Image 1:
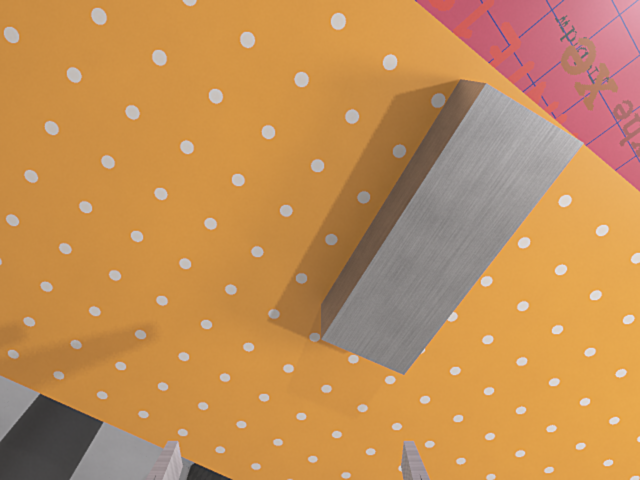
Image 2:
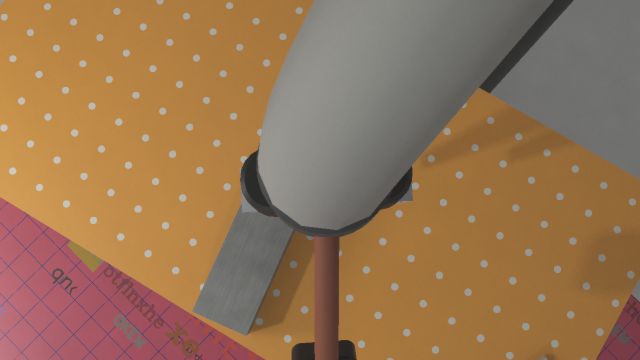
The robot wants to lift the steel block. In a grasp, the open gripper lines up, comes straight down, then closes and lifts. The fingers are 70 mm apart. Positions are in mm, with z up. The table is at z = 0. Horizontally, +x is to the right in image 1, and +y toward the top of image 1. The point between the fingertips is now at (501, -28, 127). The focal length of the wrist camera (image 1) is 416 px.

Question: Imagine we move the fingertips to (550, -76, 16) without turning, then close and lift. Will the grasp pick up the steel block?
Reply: No

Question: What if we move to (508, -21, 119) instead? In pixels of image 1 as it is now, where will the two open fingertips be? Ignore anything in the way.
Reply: (207, 417) and (421, 417)

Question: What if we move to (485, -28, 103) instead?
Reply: (159, 397) and (349, 397)

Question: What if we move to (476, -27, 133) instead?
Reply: (94, 468) and (326, 468)
